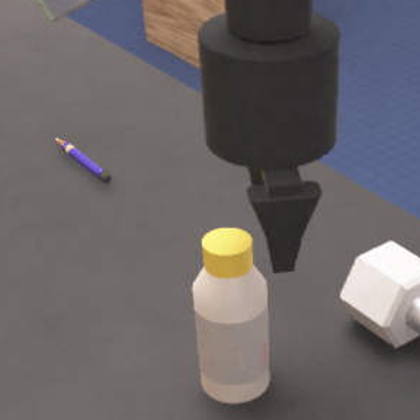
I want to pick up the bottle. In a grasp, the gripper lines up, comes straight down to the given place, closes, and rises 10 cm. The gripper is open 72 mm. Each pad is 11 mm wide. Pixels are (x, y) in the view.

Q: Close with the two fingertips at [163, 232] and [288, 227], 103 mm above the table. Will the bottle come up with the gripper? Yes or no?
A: No
